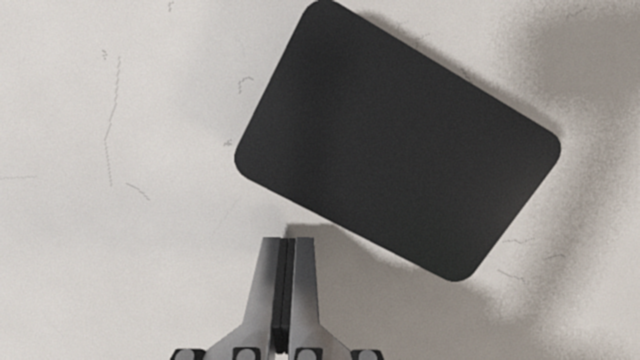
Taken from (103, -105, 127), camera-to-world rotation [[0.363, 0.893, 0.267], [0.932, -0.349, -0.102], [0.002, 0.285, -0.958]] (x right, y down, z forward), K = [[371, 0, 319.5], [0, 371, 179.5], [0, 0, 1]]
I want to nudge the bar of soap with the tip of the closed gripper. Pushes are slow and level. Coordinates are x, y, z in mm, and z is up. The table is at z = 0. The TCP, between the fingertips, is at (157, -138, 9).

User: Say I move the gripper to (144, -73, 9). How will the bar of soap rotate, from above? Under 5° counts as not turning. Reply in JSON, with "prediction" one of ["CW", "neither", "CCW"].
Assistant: {"prediction": "CCW"}

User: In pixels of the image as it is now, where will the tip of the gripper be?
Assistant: (456, 153)

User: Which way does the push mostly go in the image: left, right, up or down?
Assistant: right

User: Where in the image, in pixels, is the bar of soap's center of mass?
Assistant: (389, 147)
